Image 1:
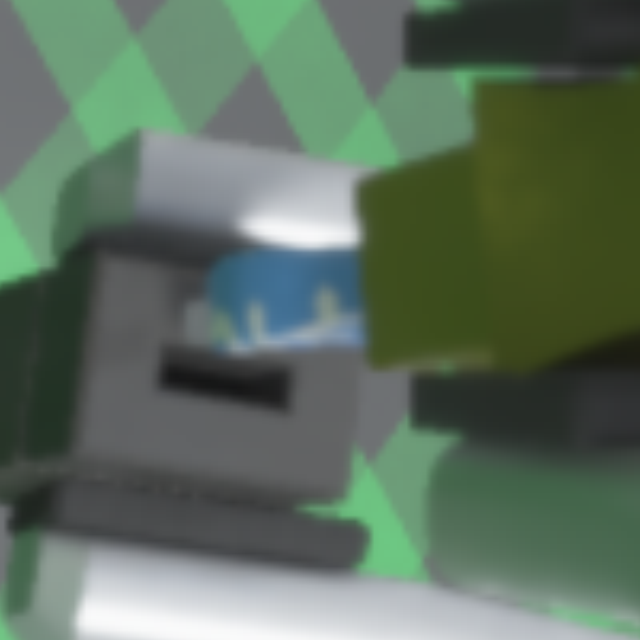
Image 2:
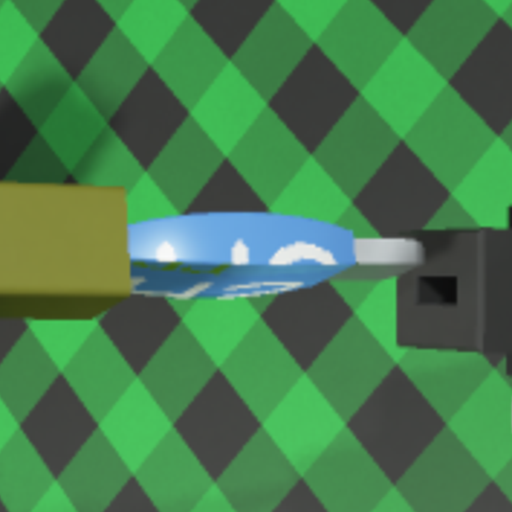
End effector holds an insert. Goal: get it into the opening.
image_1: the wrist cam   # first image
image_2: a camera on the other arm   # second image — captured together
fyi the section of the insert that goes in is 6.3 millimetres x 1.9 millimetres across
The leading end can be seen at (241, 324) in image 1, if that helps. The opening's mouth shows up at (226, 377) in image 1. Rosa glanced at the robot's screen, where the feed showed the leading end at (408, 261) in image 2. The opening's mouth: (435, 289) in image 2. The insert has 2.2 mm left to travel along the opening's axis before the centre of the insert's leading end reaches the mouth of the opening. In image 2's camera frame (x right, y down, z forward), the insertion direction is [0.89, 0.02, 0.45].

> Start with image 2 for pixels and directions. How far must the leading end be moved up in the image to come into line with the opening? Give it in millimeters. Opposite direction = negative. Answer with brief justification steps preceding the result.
Leading end at (408, 261), opening at (435, 289)
Gap along the axis ≈ 2.2 mm
Pushed straight in, it lands at (433, 261)
Its miss has a component of 27.9 px up in the image
Scale that way ≈ 12.91 px/mm
Offset = 27.9 / 12.91 = 2.2 mm
Answer: -2.2
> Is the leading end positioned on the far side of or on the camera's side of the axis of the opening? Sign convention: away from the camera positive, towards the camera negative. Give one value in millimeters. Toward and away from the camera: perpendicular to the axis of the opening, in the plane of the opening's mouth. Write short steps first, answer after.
Image 2: leading end at (408, 261), opening at (435, 289)
Image 1: leading end at (241, 324), opening at (226, 377)
Let g be the gap along the axis, d the offset away from image 2's camera, and s the offset downward in image 2
s ≈ -2.2 mm
In image 2 it looks 2.1 mm out along the axis: 0.88 g + 0.48 d = 2.1
In image 1 it looks 1.2 mm out along the axis: 0.37 g - 0.86 d - 0.34 s = 1.2
Solving: g = 2.2 mm, d = 0.4 mm
Answer: 0.4
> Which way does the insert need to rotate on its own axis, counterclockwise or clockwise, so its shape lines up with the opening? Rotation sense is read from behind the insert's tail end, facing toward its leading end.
clockwise
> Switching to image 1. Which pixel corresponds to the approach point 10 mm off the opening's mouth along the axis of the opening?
(309, 359)
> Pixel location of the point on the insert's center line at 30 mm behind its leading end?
(521, 255)
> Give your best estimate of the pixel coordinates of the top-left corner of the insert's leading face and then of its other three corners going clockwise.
(188, 310), (291, 305), (294, 338), (190, 344)
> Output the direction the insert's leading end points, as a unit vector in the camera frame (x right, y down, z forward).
[-0.35, 0.13, 0.93]
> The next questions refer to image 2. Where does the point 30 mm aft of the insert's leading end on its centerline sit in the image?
(33, 252)
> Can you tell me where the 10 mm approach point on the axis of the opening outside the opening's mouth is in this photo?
(319, 287)
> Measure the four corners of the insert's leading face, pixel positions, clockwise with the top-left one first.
(392, 258), (422, 244), (424, 263), (394, 277)
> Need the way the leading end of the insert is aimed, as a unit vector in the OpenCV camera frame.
[0.89, 0.02, 0.45]
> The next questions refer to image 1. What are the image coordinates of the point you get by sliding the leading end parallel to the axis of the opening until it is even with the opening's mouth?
(224, 329)
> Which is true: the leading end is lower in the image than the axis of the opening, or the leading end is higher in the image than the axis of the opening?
higher
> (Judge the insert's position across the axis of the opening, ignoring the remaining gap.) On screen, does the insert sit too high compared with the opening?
Yes
